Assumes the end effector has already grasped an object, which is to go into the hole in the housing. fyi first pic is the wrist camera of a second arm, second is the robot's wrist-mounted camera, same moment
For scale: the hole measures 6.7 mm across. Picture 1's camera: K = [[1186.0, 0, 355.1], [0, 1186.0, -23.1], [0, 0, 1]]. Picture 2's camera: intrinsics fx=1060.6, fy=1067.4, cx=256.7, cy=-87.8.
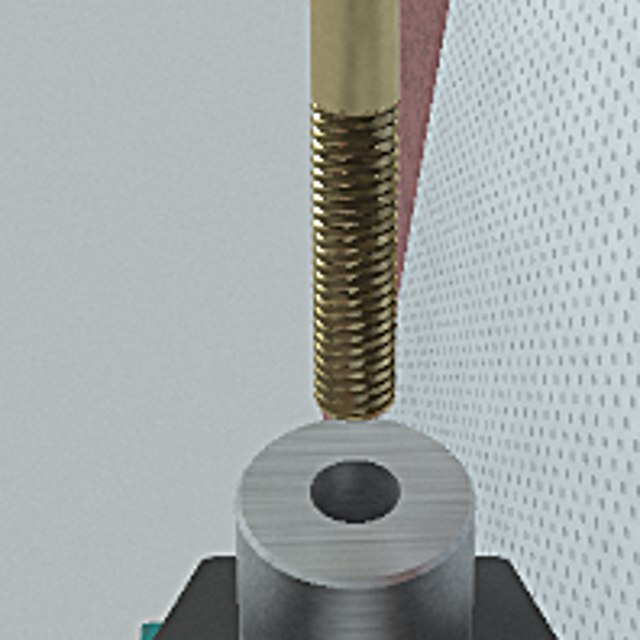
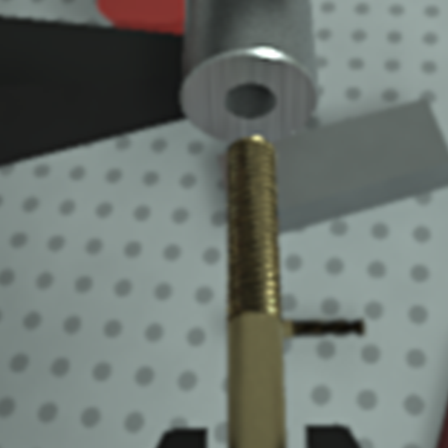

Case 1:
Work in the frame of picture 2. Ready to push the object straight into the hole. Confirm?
Yes. It's lined up and straight, so slide it straight in.
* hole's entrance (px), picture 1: x=355, y=490
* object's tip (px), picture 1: x=355, y=397
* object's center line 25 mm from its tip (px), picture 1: x=354, y=70
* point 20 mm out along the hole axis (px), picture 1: x=354, y=247
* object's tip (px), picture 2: x=251, y=151
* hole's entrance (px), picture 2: x=250, y=101
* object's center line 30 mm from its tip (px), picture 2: x=255, y=393
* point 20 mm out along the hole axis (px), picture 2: x=252, y=237
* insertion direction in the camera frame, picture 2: [-0.02, -0.62, 0.79]
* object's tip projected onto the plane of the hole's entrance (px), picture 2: x=250, y=101
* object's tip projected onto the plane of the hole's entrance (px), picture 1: x=355, y=490
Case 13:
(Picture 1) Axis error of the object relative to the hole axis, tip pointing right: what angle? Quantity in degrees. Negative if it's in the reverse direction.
0
